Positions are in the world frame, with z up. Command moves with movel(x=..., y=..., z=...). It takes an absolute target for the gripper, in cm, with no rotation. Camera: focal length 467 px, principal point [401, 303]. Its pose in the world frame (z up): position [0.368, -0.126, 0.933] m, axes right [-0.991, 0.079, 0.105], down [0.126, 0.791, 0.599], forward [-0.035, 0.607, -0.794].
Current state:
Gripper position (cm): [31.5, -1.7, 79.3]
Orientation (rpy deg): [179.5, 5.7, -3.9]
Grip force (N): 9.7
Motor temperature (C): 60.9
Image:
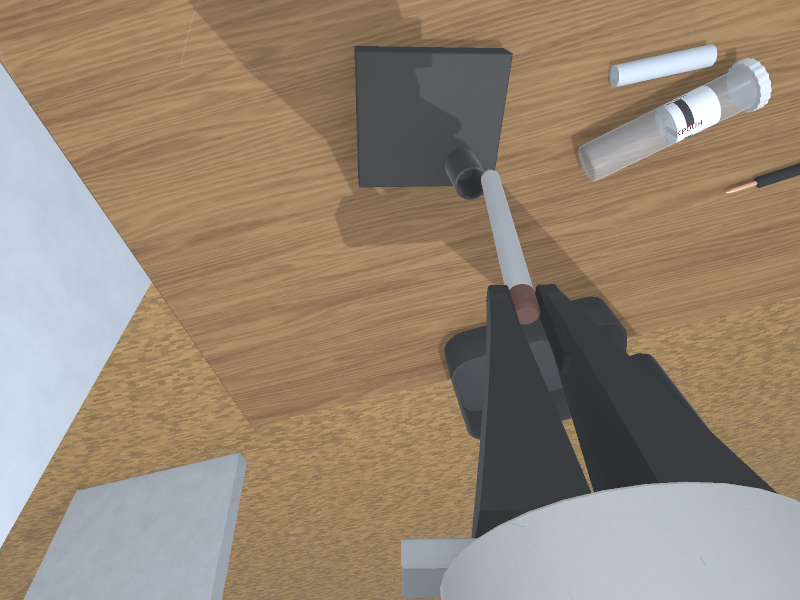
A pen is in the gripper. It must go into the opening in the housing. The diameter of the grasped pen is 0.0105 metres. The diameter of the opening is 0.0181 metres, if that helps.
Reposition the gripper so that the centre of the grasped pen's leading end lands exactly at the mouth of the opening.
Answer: movel(x=32.2, y=-0.4, z=78.1)
